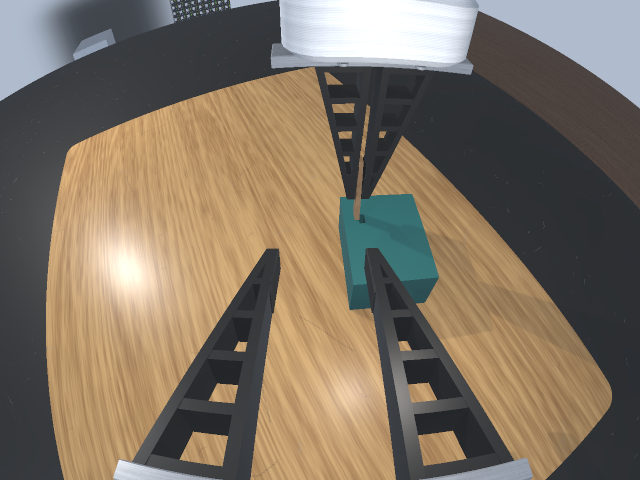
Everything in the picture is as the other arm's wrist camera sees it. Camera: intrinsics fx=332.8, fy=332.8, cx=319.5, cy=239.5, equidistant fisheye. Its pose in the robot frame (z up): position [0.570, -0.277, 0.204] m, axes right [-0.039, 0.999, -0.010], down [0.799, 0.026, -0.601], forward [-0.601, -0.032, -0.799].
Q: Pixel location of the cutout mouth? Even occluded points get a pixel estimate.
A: (361, 218)
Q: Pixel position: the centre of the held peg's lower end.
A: (356, 216)
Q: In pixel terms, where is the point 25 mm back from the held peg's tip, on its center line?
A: (357, 190)
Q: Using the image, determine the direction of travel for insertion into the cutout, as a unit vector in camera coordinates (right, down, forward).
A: [0.01, 0.60, 0.80]
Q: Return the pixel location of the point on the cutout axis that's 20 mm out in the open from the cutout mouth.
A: (364, 198)
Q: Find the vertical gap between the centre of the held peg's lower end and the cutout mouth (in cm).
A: 0.0
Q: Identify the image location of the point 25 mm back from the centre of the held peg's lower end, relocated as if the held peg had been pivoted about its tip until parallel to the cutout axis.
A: (358, 191)
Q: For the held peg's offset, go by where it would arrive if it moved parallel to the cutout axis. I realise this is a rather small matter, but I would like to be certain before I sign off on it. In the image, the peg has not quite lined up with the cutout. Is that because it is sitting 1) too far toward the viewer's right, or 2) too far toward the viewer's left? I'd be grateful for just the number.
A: 2
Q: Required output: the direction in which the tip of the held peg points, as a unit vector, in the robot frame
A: [0.04, 0.02, -1.00]
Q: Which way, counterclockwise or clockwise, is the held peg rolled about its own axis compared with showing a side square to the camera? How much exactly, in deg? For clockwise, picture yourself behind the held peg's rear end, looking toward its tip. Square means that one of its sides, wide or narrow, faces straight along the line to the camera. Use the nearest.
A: Hard to tell from this view: somewhere between 1° counterclockwise and 33° counterclockwise. A closer look or another angle would help.
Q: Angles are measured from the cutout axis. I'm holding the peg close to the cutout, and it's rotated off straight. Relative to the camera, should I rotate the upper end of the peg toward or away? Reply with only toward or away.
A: toward
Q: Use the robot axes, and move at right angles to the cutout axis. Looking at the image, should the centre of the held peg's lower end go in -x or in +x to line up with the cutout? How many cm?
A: 0.2 cm +x
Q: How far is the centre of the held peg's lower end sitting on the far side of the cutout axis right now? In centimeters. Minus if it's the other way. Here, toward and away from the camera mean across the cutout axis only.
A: 0.1
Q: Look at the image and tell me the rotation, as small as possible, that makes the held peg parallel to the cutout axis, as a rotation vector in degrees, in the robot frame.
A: [-1, 2, 0]
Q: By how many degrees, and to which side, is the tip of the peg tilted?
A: 2° to the right
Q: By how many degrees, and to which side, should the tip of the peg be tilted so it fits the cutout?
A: 2° to the left
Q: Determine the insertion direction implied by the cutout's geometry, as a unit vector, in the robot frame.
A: [0.00, 0.00, -1.00]
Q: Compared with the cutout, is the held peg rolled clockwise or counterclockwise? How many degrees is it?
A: Can't tell exactly from this view: somewhere between 13° clockwise and 18° counterclockwise. I'd look again from closer, or from another side.
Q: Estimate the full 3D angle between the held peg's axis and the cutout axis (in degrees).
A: 2
